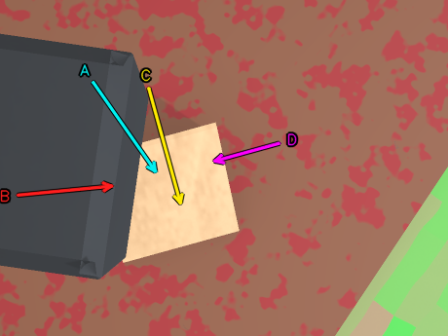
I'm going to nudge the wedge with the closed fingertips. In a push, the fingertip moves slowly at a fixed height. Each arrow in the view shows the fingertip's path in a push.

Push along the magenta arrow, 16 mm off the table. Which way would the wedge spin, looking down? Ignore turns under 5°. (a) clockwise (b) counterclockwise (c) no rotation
c
